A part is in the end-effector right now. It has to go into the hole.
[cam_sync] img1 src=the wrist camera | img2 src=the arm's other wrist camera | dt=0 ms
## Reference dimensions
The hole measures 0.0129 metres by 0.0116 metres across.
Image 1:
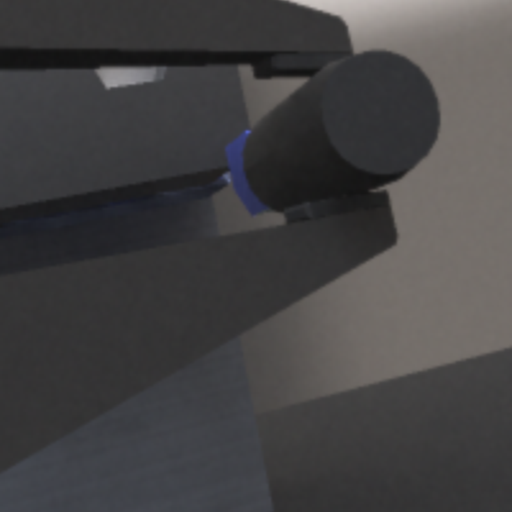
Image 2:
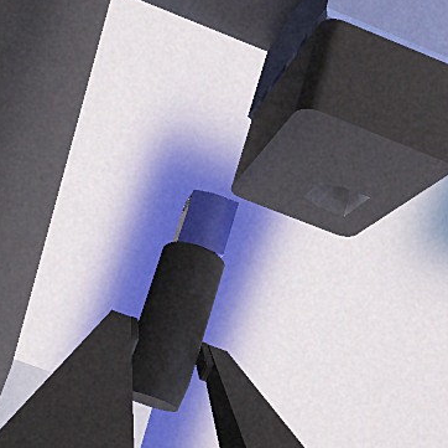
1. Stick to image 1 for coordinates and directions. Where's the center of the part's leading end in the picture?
(270, 175)

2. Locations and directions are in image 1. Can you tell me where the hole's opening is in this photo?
(128, 48)

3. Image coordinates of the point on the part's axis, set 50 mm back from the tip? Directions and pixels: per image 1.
(375, 114)

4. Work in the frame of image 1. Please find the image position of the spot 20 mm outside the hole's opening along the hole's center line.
(146, 13)

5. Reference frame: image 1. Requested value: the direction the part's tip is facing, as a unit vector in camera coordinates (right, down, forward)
[-0.29, 0.27, 0.92]

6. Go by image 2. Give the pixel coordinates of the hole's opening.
(333, 198)

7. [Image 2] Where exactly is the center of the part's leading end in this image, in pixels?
(210, 203)

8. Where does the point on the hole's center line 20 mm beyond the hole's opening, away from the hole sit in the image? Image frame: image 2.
(314, 276)

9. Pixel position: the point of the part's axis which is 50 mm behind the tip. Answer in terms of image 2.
(151, 392)

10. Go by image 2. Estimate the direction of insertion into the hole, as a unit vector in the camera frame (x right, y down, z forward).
[0.30, -0.90, 0.32]

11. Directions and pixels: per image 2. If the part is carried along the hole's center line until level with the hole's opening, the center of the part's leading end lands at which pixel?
(215, 189)

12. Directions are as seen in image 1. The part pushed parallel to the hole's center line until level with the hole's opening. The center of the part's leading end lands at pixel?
(264, 179)

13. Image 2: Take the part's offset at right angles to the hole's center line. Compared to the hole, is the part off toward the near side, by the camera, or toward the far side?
Toward the far side, 10.9 mm.

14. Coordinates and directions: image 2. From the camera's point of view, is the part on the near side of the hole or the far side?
The far side.

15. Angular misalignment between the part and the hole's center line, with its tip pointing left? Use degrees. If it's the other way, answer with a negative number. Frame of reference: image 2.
0

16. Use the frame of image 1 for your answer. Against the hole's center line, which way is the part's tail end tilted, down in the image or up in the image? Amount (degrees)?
0°
